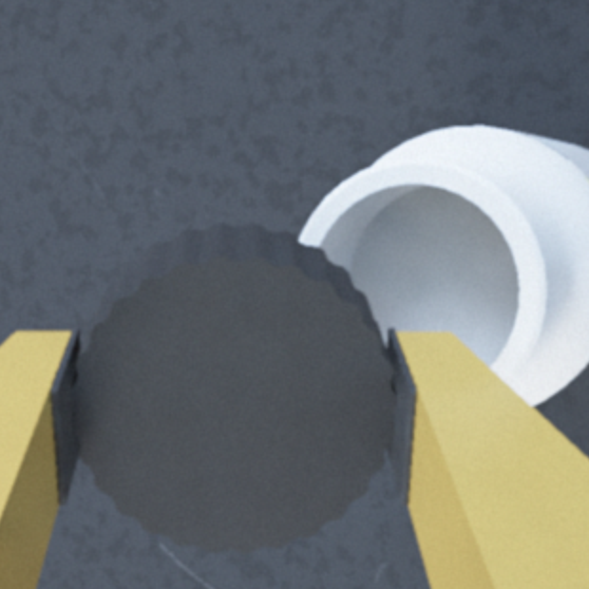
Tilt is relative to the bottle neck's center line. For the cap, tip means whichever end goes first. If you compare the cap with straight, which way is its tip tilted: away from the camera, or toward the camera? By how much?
Away from the camera, 18.4 degrees
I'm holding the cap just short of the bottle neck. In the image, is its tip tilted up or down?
Up
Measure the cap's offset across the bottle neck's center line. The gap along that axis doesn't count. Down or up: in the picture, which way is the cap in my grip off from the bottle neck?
down
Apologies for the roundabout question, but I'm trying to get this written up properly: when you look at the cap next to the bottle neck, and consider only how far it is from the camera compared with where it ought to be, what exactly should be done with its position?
Move it closer to the camera
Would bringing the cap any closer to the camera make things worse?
No
